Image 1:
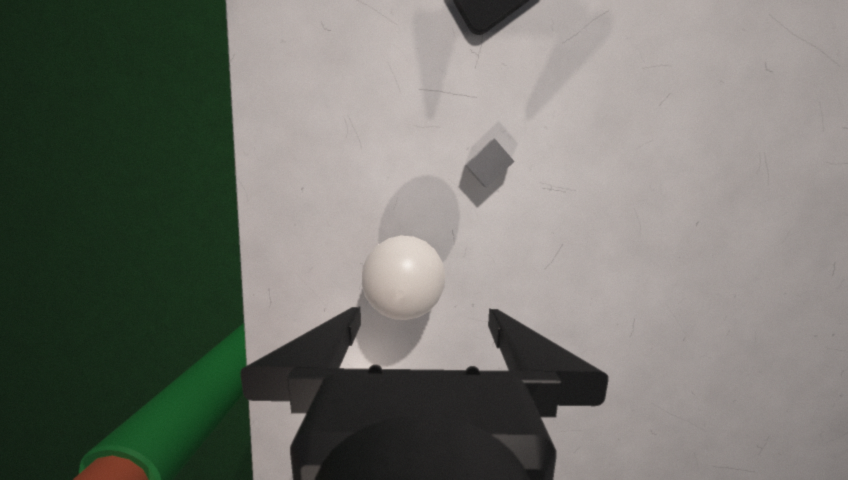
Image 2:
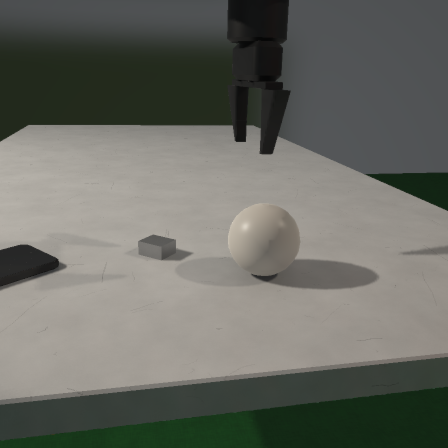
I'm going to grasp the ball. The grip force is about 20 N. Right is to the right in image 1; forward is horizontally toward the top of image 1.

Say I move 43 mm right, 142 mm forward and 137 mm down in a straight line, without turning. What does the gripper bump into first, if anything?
The table
